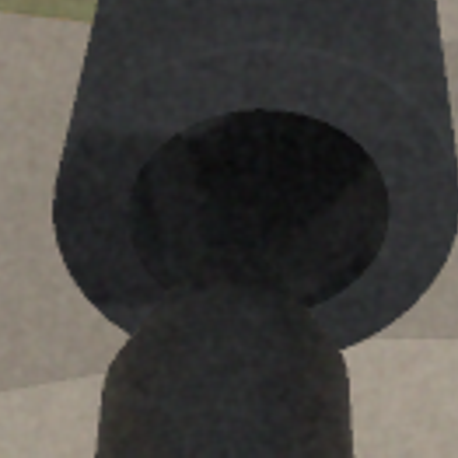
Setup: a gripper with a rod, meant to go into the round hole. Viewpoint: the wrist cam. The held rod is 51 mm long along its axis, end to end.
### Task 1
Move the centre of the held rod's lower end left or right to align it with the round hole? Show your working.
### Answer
Leading end at x=228, y=274, round hole at x=259, y=216
Gap along the axis ≈ 3.7 mm
Pushed straight in, it lands at x=231, y=232
Its miss has a component of 26.7 px left
Scale that way ≈ 14.7 px/mm
Offset = 26.7 / 14.7 = 1.8 mm
Final answer: Right

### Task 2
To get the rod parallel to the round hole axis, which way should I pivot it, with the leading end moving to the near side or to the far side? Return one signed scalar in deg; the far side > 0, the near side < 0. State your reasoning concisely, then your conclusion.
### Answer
If it were straight, the rod would be seen about 44° from end-on
It's seen about 47° from end-on
Its rear end leans 47 - 44 = 3° to the far side, so its leading end points to the near side
Final answer: 3

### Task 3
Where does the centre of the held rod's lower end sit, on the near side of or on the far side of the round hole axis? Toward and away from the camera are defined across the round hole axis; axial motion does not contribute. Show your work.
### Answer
Leading end at x=228, y=274, round hole at x=259, y=216
Gap along the axis ≈ 3.7 mm
Pushed straight in, it lands at x=231, y=232
Its miss has a component of 16.6 px to the far side
Scale that way ≈ 11.66 px/mm
Offset = 16.6 / 11.66 = 1.4 mm
Final answer: Far side

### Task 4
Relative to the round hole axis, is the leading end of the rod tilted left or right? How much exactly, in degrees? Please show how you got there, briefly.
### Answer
Leading end at x=228, y=274
10 mm back along its center line: x=226, y=407
If it were straight, that would be at x=219, y=401
The difference has a component of 6.6 px right
At about 16.83 px/mm, that's 6.6 / 16.83 = 0.4 mm
Its rear end leans asin(0.4 / 10) = 2° that way, so its leading end points left
Final answer: Left, 2°
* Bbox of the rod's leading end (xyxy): [187, 243, 269, 304]
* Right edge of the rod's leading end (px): x=269, y=273
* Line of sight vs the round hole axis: 42°
